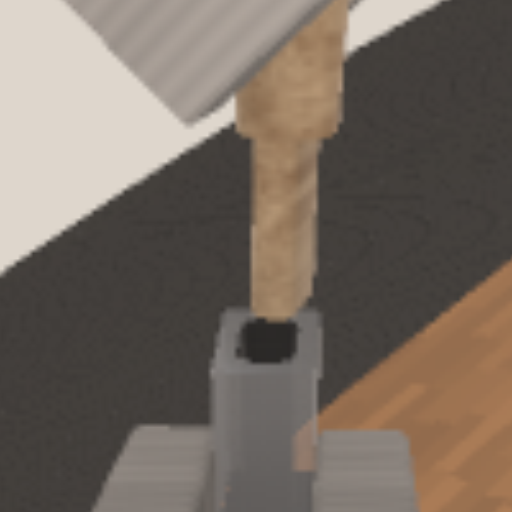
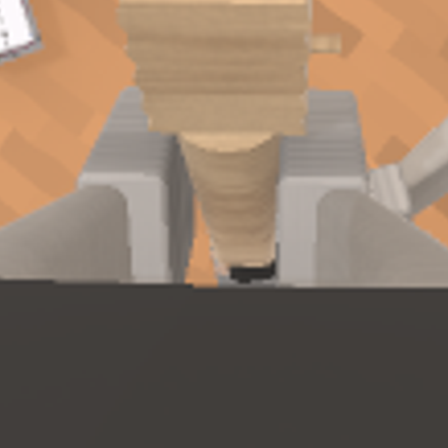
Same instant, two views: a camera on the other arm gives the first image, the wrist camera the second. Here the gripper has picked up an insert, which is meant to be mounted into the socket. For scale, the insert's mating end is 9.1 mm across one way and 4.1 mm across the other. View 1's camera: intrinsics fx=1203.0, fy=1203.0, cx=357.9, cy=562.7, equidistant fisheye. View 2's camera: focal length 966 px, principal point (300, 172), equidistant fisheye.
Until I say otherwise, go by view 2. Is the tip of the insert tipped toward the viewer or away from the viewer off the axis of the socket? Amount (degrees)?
1 degree toward
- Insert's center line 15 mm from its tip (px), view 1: (287, 140)
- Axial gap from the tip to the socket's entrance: 2.8 mm
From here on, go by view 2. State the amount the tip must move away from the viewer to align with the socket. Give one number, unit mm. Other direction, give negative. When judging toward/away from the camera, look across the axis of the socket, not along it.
-0.9
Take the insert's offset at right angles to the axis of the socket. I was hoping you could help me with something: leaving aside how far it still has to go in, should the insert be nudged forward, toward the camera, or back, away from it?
forward
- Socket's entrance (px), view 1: (267, 339)
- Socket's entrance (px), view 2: (261, 262)
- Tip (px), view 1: (282, 301)
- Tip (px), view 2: (244, 253)
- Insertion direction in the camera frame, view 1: [-0.03, 0.82, 0.57]
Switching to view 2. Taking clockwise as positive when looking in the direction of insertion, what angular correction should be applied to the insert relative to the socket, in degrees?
-14°
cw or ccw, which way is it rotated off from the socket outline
cw
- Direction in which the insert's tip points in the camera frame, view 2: [-0.02, 0.39, 0.92]
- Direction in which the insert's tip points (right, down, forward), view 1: [-0.05, 0.82, 0.57]
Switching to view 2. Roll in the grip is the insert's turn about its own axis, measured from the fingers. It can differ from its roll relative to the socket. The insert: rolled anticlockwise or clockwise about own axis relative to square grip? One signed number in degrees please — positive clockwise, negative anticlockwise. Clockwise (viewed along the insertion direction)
0
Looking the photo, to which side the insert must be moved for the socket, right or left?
Right
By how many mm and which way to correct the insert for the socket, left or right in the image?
2.4 mm right
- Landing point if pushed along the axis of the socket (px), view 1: (282, 329)
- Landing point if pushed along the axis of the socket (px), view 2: (245, 258)
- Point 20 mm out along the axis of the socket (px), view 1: (267, 121)
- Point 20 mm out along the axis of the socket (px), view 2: (259, 218)
